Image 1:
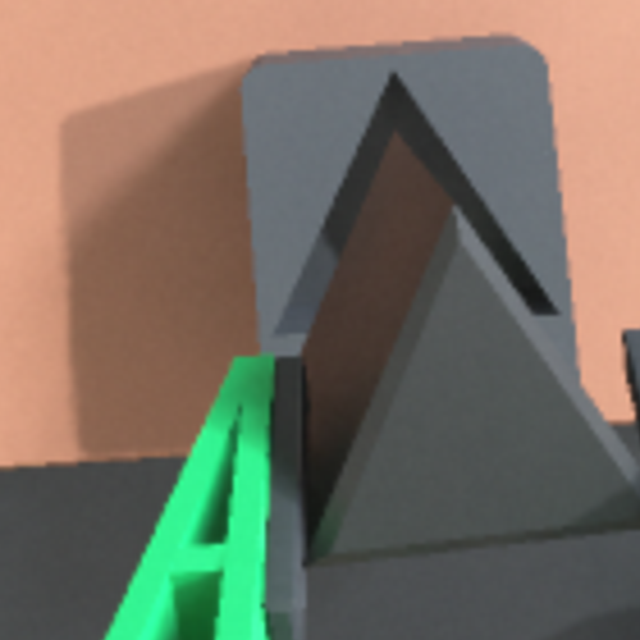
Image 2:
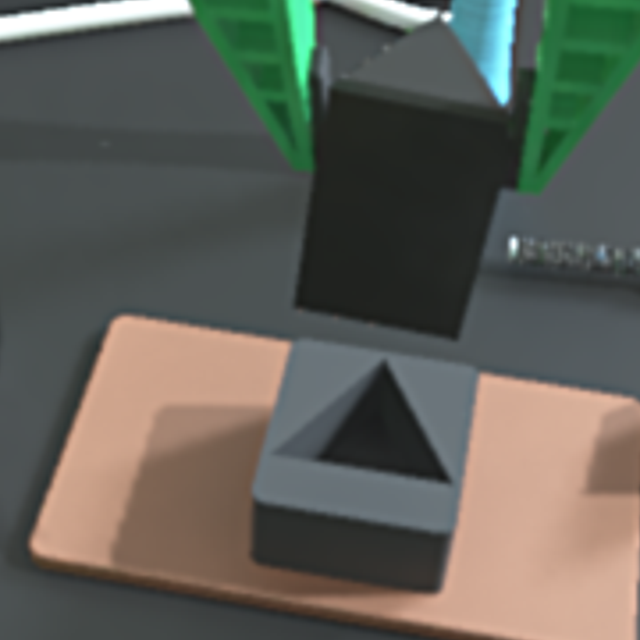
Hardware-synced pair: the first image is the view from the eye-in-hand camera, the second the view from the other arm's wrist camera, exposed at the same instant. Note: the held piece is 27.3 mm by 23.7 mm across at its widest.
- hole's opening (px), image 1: [408, 238]
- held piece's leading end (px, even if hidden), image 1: [410, 295]
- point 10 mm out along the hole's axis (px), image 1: [412, 255]
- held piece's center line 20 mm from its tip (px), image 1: [437, 347]
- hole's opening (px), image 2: [370, 430]
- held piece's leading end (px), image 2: [380, 297]
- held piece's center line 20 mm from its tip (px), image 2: [401, 202]
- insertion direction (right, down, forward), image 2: [-0.05, 0.60, 0.80]
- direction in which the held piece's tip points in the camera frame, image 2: [-0.11, 0.59, 0.80]
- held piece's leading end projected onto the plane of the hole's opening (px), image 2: [364, 427]
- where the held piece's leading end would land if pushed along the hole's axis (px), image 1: [398, 234]
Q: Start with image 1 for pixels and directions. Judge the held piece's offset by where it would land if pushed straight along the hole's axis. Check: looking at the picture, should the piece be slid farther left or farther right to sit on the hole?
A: Farther right
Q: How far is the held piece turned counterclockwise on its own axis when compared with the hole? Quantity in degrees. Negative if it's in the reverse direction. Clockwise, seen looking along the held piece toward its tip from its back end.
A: 1
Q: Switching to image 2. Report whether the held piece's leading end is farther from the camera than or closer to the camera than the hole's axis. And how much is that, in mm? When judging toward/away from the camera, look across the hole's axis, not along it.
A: 1 mm farther
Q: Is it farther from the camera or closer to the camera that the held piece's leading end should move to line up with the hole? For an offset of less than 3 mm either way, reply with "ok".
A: ok
